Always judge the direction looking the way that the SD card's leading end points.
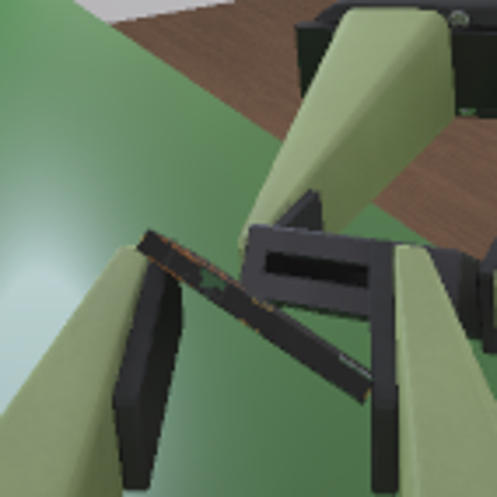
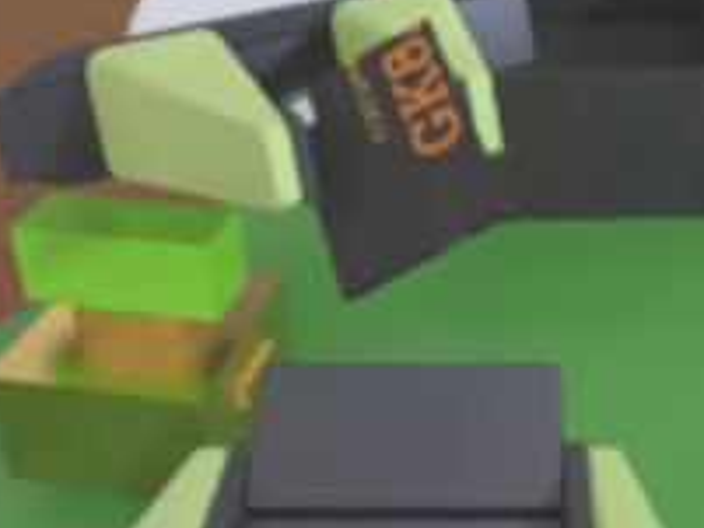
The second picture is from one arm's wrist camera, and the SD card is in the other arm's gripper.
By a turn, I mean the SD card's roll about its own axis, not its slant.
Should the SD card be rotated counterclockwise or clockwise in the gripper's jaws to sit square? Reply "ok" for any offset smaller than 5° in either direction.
Counterclockwise
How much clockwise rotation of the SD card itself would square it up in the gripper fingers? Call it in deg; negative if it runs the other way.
-30
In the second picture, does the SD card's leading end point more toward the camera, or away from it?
Toward
